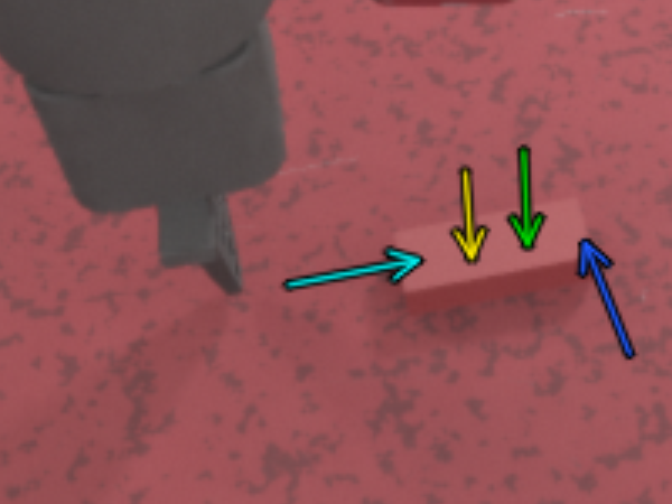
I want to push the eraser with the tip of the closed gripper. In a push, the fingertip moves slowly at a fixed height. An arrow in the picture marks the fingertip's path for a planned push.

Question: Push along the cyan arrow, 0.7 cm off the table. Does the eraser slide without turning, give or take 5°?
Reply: Yes
